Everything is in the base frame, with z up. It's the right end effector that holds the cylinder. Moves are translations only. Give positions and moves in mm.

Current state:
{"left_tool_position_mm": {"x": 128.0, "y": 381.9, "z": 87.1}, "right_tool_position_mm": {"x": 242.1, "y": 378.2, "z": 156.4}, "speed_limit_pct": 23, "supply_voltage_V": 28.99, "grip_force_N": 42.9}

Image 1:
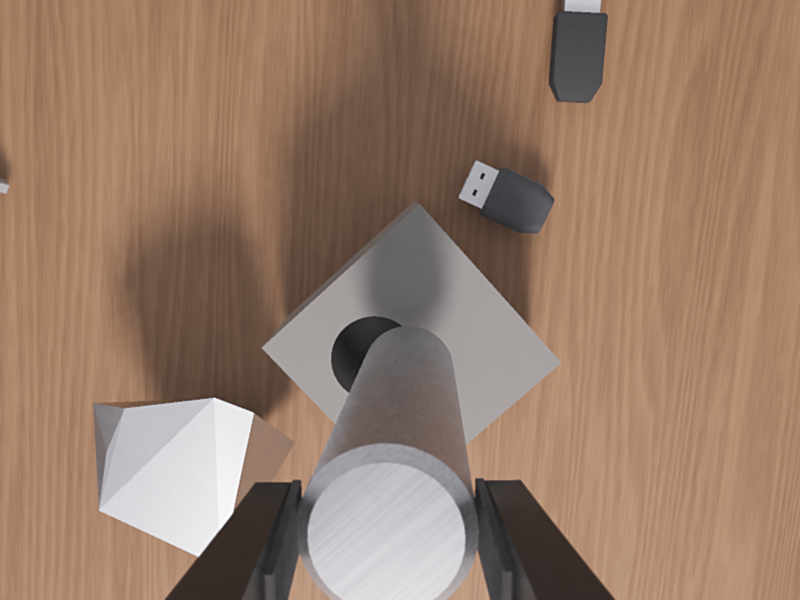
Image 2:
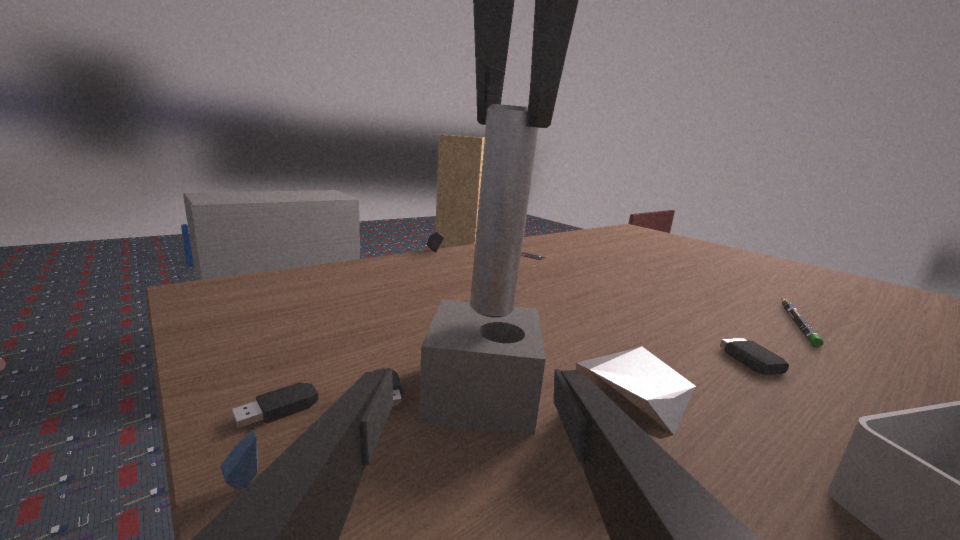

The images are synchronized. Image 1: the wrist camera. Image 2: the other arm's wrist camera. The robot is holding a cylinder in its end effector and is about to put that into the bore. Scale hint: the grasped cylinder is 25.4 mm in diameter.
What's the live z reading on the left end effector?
87.1 mm
